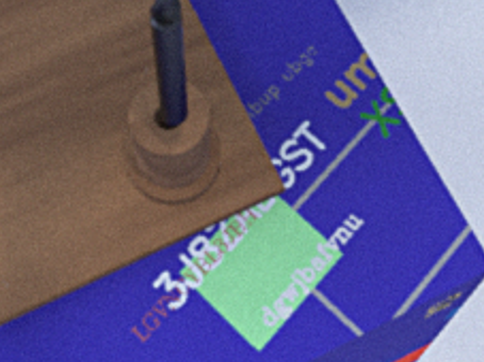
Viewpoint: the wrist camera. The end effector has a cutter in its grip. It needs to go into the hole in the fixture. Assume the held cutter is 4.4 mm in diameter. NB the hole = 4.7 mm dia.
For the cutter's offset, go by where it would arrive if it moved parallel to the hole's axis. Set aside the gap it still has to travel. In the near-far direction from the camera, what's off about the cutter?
It's too near the camera.
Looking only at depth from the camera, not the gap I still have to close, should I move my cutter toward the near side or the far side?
Toward the far side.
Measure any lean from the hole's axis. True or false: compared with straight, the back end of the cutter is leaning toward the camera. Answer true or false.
false
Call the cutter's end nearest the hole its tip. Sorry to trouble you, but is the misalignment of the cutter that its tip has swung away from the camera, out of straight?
No
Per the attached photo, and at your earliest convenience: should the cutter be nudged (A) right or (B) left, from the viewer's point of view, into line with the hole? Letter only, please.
B
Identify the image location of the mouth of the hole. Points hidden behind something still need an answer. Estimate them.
[168, 115]
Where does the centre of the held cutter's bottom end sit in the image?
[174, 114]
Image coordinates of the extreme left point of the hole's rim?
[154, 117]
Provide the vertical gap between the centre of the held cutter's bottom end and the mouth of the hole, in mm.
10.5 mm
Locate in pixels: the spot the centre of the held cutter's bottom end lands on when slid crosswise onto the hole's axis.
[165, 91]
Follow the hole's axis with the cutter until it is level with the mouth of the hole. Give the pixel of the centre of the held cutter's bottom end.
[176, 137]
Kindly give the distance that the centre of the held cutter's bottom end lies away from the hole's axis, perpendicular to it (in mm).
4.1 mm
